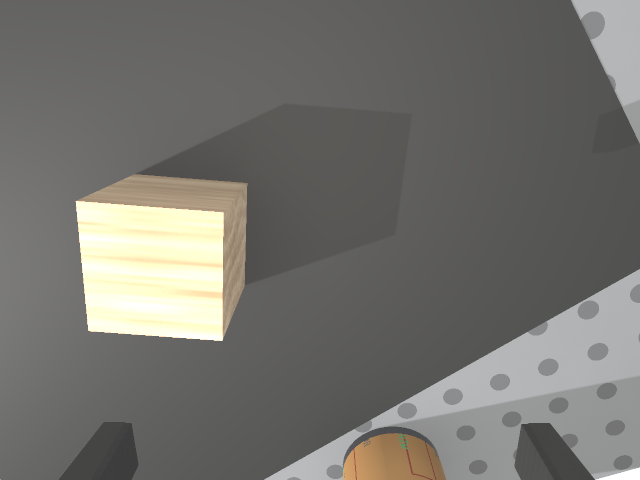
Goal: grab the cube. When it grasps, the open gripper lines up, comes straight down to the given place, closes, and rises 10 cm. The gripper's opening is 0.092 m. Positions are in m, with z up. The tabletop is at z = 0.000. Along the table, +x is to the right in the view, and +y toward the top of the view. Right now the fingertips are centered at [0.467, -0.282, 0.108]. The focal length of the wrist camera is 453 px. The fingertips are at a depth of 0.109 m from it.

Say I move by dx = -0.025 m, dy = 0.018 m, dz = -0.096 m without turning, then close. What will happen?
A finger hits the cube on the way in.

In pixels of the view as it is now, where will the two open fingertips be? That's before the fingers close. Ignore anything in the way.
[161, 244] and [374, 244]

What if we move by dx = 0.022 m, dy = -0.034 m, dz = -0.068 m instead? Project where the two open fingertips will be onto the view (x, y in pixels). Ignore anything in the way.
[265, 387] and [491, 388]
